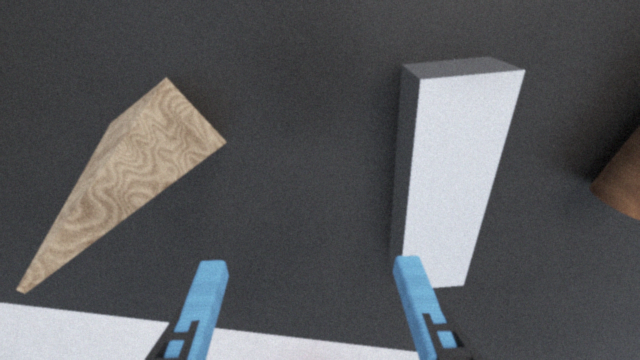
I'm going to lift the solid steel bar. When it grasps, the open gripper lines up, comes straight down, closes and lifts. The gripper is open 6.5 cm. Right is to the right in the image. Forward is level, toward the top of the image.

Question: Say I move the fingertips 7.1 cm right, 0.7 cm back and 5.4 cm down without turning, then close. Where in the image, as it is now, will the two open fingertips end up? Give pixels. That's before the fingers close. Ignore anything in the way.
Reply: (379, 196) and (492, 194)

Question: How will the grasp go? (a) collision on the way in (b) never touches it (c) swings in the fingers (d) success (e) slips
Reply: d

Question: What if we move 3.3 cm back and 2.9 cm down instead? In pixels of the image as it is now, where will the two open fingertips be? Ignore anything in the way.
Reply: (250, 267) and (371, 264)

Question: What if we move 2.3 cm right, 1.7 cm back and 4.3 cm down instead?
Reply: (293, 226) and (412, 223)
